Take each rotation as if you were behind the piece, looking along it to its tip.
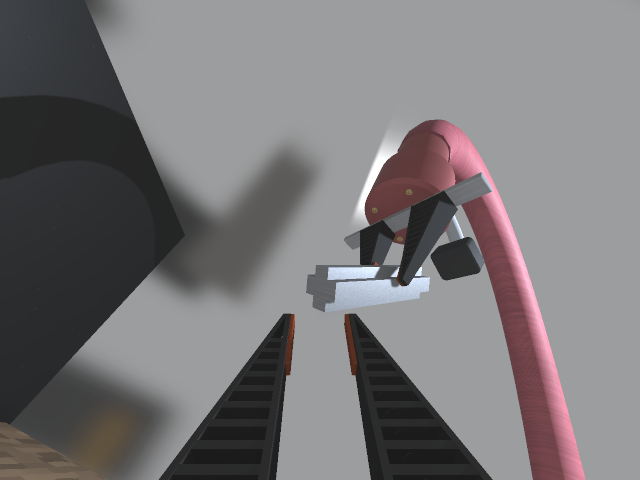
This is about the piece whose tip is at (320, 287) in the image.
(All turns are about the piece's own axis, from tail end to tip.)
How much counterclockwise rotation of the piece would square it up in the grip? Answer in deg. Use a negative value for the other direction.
-23
